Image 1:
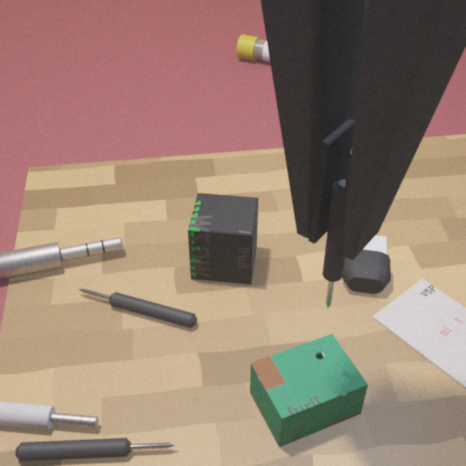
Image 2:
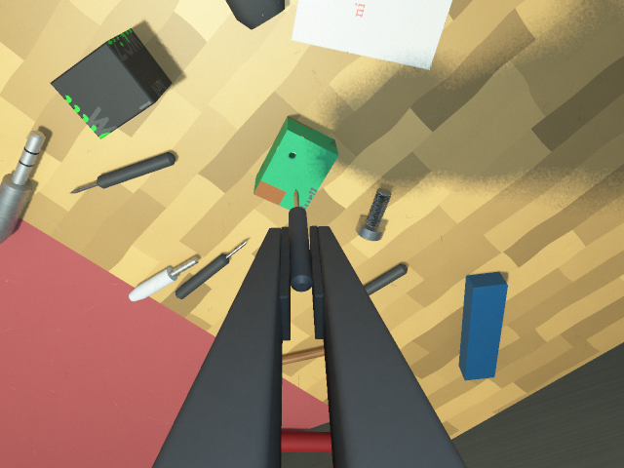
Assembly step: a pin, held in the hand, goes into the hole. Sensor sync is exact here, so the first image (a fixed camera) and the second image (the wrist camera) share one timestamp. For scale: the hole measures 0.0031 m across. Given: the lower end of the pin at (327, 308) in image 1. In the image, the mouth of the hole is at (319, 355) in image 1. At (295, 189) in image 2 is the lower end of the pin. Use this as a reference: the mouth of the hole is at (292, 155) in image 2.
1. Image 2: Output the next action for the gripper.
Swing the pin's rear end 3 deg to the near side, pivoting on its tip. Shift the pin 1 mm left and 2 mm to the near side. Then guide it straight in.
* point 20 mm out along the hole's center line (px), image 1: (324, 321)
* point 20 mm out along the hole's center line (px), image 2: (292, 174)
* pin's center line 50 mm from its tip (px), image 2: (300, 269)
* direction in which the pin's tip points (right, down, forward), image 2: [-0.06, -0.58, 0.81]
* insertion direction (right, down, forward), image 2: [-0.04, -0.54, 0.84]
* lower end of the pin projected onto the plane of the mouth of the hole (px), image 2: (295, 159)
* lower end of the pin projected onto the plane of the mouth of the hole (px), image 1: (320, 360)
